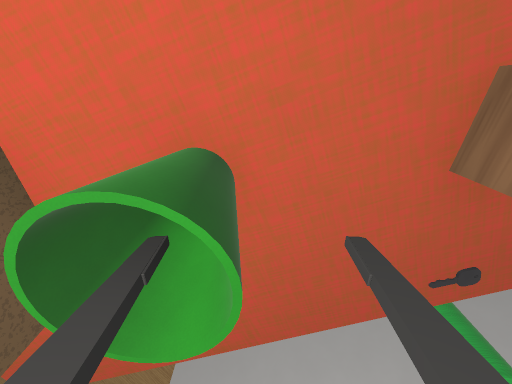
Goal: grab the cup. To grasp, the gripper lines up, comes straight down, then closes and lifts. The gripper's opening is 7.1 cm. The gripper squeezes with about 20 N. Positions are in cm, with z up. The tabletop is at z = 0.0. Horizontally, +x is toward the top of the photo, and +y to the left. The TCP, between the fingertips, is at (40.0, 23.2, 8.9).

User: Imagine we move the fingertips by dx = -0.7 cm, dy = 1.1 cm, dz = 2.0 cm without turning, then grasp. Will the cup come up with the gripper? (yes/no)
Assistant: no

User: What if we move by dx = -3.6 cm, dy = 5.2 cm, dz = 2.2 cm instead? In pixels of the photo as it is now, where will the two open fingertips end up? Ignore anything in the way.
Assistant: (28, 351) and (213, 352)

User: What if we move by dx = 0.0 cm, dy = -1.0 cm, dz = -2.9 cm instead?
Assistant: (208, 206) and (344, 206)

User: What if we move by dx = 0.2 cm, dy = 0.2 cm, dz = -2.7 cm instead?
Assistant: (183, 204) and (323, 204)

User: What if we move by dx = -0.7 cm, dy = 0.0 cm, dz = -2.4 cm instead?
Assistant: (187, 222) and (326, 222)

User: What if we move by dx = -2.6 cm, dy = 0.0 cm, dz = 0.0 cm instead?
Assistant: (178, 287) and (336, 287)

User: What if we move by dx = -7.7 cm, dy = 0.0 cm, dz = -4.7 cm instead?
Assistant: (208, 287) and (305, 287)
